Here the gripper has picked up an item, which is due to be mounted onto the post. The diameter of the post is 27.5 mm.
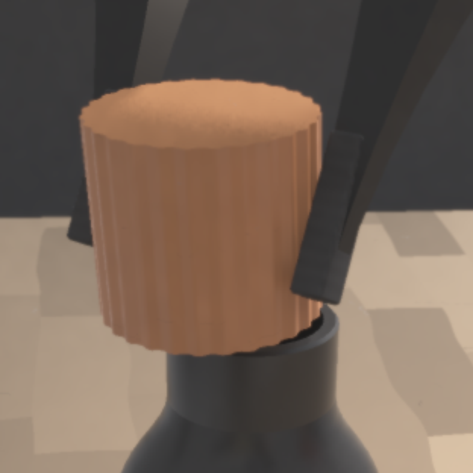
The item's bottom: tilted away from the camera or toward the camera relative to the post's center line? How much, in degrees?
Away, 3°

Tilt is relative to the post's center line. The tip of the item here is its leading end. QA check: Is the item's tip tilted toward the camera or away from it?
The tip is tilted 3° away from the camera.

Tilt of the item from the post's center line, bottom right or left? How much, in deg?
Right, 2°

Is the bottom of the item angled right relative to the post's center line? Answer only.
Yes

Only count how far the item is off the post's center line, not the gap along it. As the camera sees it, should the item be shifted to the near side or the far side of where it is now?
the far side

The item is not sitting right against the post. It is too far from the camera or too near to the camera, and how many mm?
Too near to the camera, by 2.6 mm.

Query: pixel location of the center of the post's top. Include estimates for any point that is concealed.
[253, 316]

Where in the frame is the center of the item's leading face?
[212, 304]

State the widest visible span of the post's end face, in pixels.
167 px

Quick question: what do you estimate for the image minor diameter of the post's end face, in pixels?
66 px

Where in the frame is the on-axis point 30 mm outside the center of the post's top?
[255, 130]

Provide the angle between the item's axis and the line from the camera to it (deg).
64°

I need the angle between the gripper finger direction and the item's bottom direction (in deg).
32°

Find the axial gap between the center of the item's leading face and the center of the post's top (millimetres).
3.2 mm

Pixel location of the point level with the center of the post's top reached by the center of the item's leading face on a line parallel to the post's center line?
[212, 323]

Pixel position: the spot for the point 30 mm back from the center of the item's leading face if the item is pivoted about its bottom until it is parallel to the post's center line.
[211, 111]

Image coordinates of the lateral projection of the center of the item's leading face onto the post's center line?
[253, 298]

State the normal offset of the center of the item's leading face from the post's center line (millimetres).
6.8 mm
